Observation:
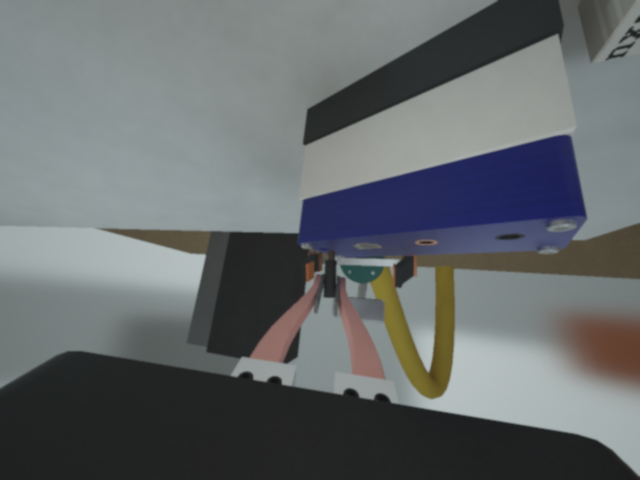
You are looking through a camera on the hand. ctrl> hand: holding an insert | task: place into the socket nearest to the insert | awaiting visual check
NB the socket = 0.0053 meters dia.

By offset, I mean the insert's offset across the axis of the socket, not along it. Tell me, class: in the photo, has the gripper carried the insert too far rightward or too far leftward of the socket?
It has carried it too far rightward.
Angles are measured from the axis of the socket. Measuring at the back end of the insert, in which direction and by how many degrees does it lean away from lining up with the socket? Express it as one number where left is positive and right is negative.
-2°
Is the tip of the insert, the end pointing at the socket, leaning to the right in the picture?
No
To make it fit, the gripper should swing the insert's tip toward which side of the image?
Right
